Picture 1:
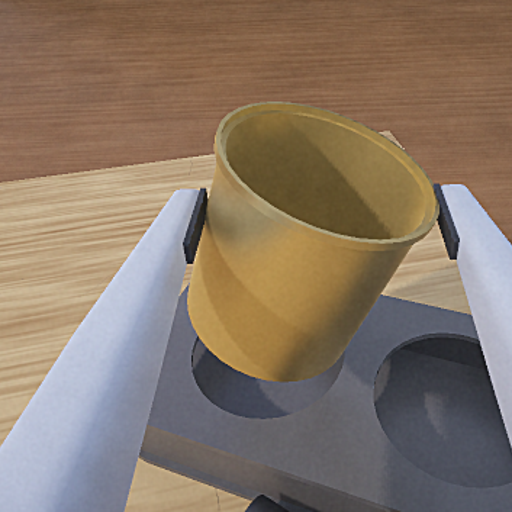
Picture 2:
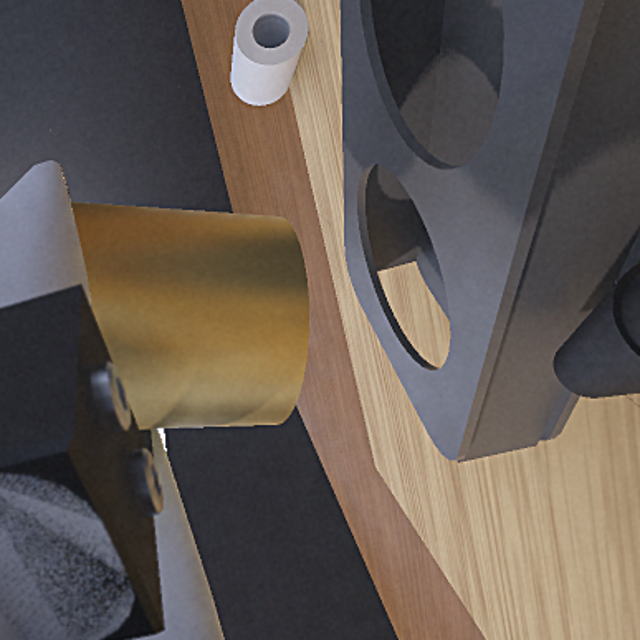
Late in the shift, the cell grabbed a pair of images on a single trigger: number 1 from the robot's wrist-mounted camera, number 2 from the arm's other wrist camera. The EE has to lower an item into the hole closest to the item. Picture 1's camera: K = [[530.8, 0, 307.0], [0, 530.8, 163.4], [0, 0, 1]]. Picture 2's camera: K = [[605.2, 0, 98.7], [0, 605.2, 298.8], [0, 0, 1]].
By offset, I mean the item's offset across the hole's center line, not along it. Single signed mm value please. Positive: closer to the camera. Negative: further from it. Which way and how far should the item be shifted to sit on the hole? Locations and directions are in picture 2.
-12.5
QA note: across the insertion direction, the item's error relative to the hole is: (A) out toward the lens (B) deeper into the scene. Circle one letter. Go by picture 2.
A
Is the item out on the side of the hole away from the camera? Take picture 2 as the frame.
No
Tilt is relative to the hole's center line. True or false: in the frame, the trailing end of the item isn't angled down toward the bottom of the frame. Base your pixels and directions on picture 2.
True
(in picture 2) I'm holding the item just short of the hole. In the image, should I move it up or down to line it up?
up
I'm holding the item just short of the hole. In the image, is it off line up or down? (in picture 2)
down
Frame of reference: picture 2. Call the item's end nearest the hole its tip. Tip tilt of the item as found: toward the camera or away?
As found, the tip is tilted 12° away from the camera.
